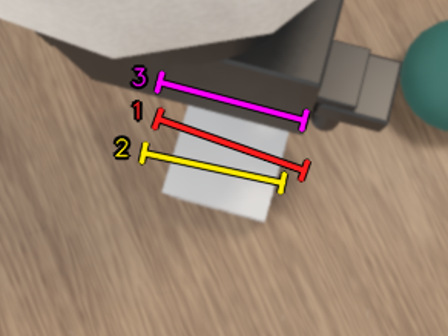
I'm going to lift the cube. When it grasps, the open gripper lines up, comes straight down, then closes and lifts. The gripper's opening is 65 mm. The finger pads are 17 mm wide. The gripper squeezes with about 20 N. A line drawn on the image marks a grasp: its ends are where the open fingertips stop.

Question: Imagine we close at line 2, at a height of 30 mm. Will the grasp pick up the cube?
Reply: Yes.
